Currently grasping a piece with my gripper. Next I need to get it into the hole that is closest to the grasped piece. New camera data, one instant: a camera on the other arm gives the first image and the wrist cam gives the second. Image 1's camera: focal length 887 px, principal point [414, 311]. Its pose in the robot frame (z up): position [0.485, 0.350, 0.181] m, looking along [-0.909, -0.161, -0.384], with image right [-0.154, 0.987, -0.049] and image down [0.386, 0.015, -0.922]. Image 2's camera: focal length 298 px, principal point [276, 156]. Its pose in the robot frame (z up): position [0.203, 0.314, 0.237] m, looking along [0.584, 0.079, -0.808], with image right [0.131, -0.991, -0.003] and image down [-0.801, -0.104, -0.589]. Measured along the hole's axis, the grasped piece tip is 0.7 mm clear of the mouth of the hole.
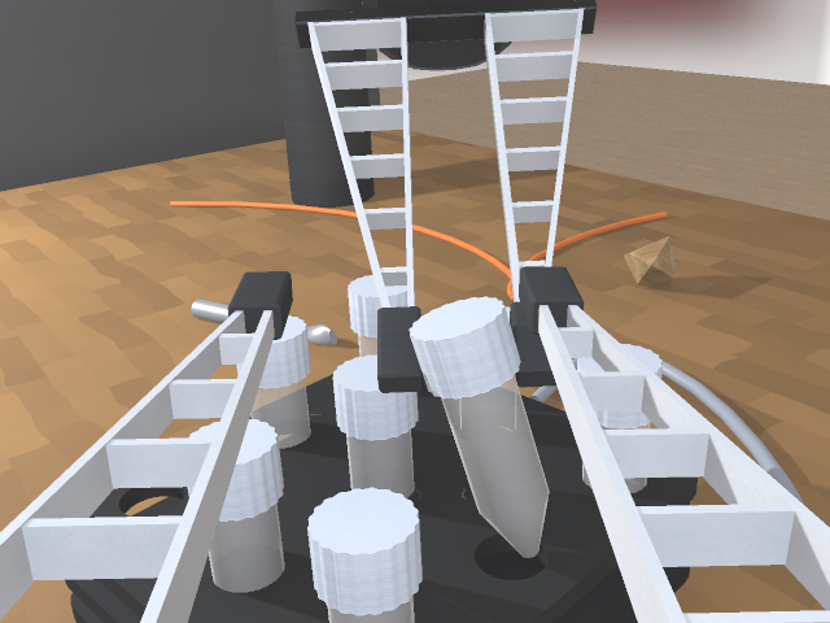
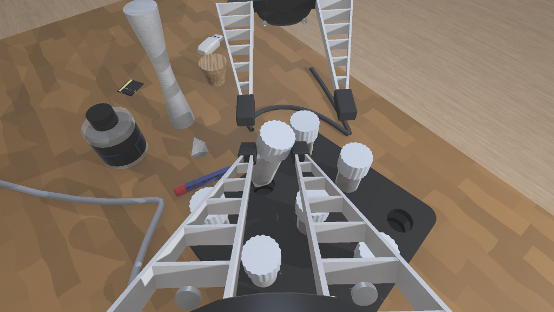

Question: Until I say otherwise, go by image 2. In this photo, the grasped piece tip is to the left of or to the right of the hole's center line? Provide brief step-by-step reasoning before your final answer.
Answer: Tip at [257, 184], hole at [263, 184]
Gap along the axis ≈ 0.7 mm
Pushed straight in, it lands at [257, 185]
Its miss has a component of 6.0 px to the left
Scale that way ≈ 1.35 px/mm
Offset = 6.0 / 1.35 = 4.4 mm
So: Left
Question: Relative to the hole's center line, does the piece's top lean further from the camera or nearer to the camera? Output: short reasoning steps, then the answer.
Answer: Tip at [257, 184]
50 mm back along its center line: [273, 146]
If it were straight, that would be at [252, 142]
The difference has a component of 4.2 px nearer to the camera
At about 1.3 px/mm, that's 4.2 / 1.3 = 3.2 mm
Its top leans asin(3.2 / 50) = 4° that way, so its tip points further from the camera
So: Nearer
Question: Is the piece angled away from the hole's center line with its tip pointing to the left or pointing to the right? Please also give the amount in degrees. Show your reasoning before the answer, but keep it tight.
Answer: Tip at [257, 184]
50 mm back along its center line: [273, 146]
If it were straight, that would be at [252, 142]
The difference has a component of 20.3 px to the right
At about 1.66 px/mm, that's 20.3 / 1.66 = 12.2 mm
Its top leans asin(12.2 / 50) = 14° that way, so its tip points to the left
So: Left, 14 degrees
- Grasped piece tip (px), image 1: [529, 552]
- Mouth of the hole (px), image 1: [511, 555]
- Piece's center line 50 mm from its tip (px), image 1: [471, 366]
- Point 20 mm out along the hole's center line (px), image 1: [510, 483]
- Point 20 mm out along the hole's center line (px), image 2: [261, 170]
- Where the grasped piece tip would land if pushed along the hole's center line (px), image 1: [529, 554]
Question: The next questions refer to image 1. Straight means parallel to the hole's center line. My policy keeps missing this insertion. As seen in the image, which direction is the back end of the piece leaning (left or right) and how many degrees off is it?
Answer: Left, 15 degrees
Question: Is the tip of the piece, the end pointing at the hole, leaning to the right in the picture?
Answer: Yes
